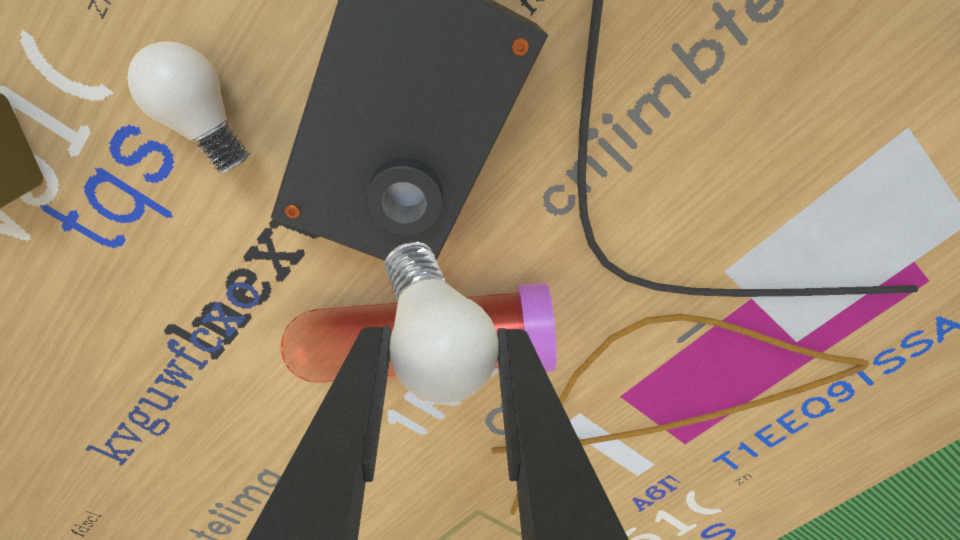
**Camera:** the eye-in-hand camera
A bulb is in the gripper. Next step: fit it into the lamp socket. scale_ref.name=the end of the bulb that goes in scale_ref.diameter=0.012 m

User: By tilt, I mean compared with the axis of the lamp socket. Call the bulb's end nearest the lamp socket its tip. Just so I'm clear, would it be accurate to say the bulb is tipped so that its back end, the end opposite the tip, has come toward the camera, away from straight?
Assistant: No
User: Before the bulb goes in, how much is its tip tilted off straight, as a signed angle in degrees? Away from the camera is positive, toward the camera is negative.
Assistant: -17°
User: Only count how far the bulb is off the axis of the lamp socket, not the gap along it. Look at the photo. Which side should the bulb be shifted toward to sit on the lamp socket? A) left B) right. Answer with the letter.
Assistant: A
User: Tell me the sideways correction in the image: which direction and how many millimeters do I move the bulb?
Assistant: Left, 3 mm
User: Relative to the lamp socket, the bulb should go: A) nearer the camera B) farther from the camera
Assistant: A
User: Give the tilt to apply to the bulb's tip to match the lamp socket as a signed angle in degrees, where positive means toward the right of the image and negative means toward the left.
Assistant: +24°
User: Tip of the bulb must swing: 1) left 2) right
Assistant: 2
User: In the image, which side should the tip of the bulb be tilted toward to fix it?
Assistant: Right
